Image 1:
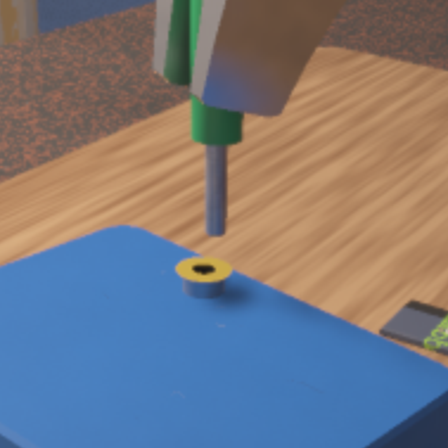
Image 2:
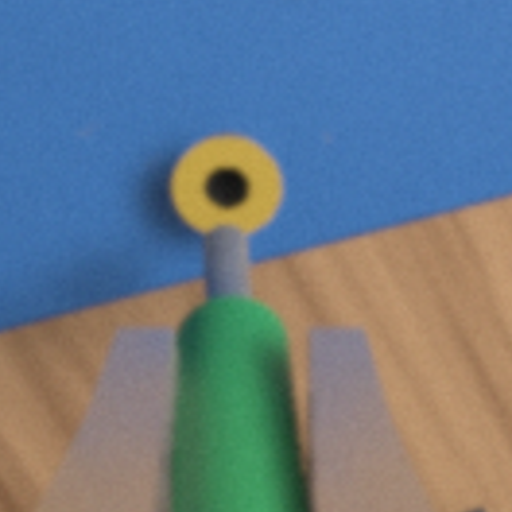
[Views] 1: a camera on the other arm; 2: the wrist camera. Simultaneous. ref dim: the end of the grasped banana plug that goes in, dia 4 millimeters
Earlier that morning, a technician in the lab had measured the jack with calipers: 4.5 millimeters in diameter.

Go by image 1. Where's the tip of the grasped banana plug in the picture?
(215, 234)

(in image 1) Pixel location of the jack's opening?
(203, 269)

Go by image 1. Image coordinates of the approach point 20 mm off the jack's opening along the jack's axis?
(205, 167)

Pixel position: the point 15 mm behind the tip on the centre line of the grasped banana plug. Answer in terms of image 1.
(216, 155)

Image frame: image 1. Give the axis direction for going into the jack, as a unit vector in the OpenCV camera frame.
[-0.07, 0.84, 0.54]

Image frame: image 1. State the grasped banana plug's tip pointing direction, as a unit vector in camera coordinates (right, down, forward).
[-0.06, 0.87, 0.48]

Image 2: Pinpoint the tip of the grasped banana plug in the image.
(225, 240)

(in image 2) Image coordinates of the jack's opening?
(227, 187)

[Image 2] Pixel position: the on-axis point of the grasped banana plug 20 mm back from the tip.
(231, 360)

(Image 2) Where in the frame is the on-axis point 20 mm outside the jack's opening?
(219, 286)

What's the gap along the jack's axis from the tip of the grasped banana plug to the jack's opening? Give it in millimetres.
6.6 mm

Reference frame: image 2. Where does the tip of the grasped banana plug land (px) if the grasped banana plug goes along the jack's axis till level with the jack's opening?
(227, 210)

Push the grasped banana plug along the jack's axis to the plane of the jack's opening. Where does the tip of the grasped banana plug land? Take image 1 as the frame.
(215, 266)

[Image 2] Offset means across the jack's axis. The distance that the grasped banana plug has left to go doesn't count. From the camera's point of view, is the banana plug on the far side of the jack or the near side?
The far side

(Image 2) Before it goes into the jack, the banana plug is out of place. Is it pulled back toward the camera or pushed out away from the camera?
Pushed out

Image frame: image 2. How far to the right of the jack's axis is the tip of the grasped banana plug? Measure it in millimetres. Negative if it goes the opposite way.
0.2

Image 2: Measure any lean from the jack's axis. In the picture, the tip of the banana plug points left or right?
left

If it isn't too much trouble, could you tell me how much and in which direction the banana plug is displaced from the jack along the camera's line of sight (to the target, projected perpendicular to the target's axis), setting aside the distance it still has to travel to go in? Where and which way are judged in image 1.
1.2 mm away from the camera

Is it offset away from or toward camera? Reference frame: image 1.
Away
